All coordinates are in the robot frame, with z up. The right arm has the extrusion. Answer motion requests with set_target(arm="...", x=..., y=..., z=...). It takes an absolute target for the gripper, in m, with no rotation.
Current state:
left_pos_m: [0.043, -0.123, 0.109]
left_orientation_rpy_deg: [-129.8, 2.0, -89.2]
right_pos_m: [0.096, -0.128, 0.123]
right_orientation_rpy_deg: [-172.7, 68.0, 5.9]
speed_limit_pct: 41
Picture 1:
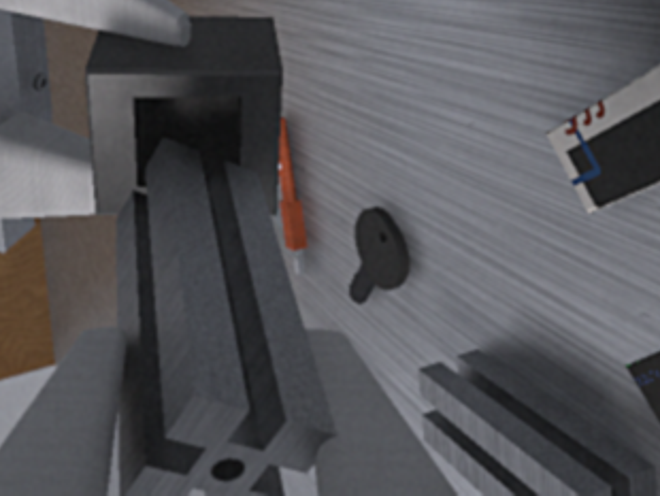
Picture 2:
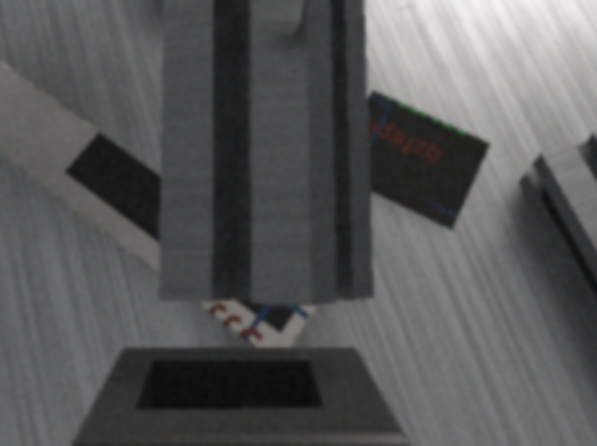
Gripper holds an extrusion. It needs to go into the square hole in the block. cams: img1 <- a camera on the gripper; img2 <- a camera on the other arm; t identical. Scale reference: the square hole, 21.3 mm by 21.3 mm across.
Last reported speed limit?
41%
